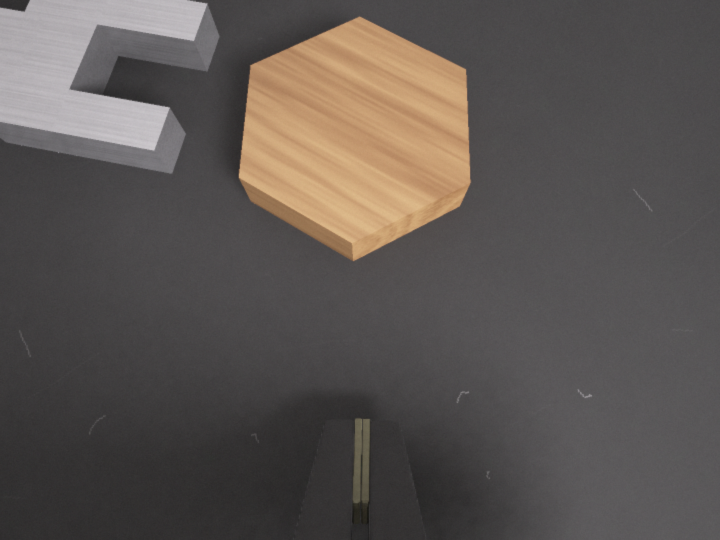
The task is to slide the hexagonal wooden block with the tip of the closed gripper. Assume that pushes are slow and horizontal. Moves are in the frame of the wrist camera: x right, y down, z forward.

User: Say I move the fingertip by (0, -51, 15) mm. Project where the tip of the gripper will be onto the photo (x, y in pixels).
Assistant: (359, 191)

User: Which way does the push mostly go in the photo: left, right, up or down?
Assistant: up

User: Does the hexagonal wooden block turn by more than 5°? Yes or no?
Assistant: No

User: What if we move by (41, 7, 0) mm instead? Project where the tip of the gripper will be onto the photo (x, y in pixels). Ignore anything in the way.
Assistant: (564, 463)

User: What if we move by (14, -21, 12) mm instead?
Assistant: (424, 322)
